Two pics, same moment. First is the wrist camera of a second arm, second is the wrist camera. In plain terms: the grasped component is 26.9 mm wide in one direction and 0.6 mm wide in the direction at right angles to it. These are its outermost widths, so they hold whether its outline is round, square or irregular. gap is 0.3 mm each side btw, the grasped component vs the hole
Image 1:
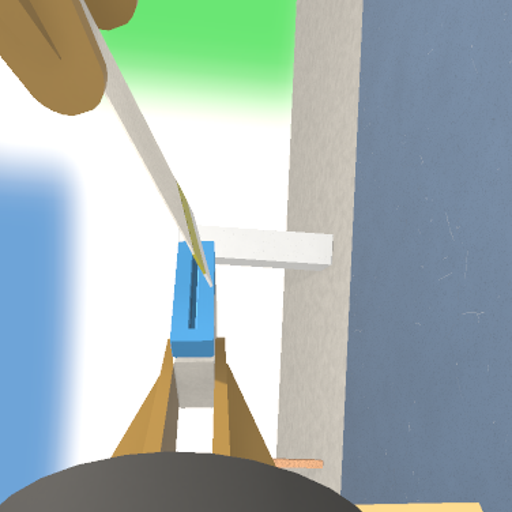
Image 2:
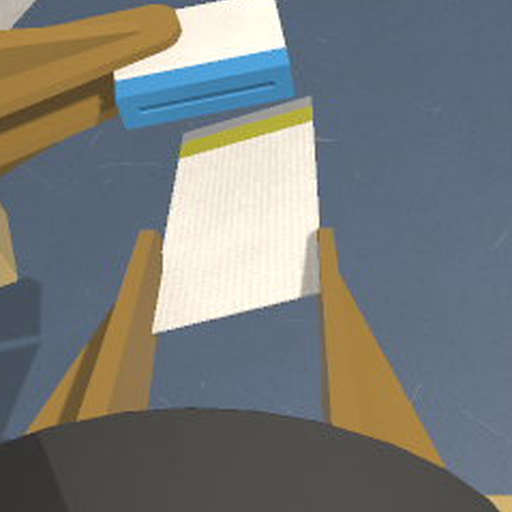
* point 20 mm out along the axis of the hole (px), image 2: [217, 173]
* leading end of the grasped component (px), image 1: [201, 247]
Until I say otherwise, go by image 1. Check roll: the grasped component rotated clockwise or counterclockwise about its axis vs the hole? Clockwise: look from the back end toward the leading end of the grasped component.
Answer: counterclockwise
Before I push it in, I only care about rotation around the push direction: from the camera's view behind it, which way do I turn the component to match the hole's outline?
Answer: Clockwise
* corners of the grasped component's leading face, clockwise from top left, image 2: [185, 132], [308, 96], [309, 99], [187, 135]
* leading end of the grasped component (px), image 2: [246, 116]
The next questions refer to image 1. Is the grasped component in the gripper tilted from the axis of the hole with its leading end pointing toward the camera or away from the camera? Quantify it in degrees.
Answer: away, 6 degrees
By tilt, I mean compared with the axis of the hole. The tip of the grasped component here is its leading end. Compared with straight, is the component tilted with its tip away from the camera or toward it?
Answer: It's tilted with its tip away from the camera.
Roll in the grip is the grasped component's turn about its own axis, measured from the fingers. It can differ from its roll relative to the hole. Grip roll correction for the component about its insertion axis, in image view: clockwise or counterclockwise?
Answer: clockwise
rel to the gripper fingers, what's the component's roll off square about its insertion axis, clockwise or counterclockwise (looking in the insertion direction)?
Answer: counterclockwise
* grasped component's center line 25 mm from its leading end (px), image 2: [242, 183]
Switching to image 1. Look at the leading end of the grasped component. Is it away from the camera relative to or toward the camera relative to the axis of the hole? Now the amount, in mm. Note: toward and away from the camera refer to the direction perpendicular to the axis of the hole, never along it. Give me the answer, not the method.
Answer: away, 7.2 mm
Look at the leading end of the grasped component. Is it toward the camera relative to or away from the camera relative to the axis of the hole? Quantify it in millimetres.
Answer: away, 7.2 mm
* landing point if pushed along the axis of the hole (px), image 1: [202, 266]
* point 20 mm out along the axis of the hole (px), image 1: [187, 208]
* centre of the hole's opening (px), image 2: [206, 97]
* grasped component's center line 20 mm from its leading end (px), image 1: [164, 177]
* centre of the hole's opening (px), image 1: [194, 286]
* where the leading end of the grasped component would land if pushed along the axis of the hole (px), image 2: [243, 97]
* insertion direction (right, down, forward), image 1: [0.01, 0.67, 0.74]
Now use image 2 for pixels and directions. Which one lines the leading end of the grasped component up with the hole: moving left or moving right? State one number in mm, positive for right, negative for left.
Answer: -7.4
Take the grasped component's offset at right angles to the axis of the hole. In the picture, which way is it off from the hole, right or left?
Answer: right
